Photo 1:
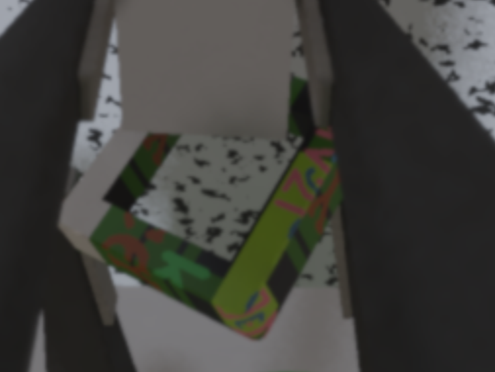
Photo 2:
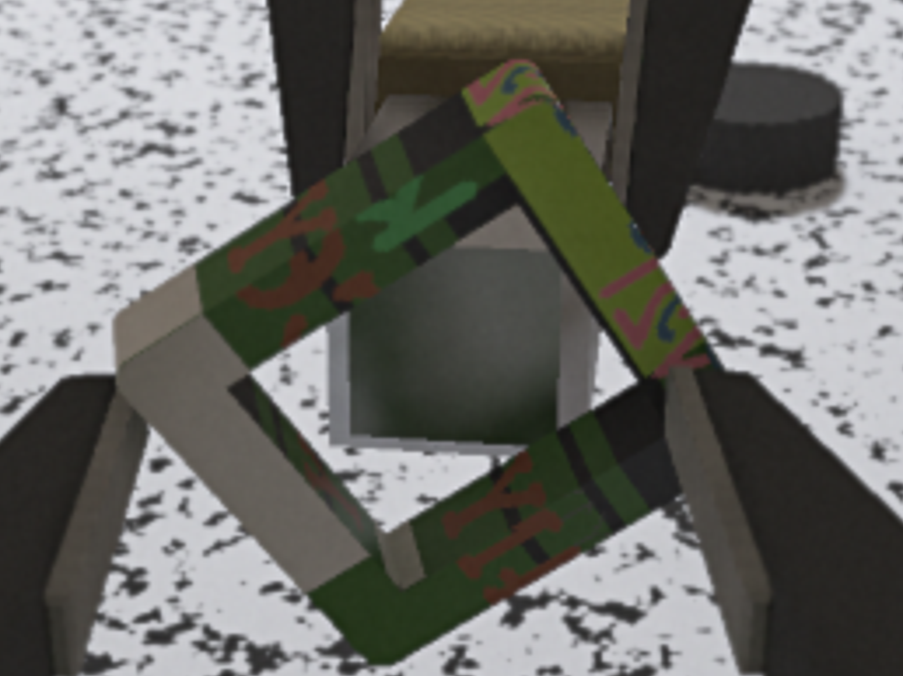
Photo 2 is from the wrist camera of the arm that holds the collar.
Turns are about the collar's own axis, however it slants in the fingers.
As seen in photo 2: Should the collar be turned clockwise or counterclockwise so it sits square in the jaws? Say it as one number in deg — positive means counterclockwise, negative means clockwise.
-31

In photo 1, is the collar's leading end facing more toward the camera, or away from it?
toward

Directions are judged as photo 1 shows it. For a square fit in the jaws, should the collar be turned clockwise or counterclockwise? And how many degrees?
31° counterclockwise

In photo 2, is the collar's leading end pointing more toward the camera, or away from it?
away

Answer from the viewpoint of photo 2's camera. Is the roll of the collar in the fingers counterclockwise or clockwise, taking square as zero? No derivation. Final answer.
counterclockwise

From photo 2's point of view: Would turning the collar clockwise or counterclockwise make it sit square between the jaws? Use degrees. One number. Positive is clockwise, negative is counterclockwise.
31
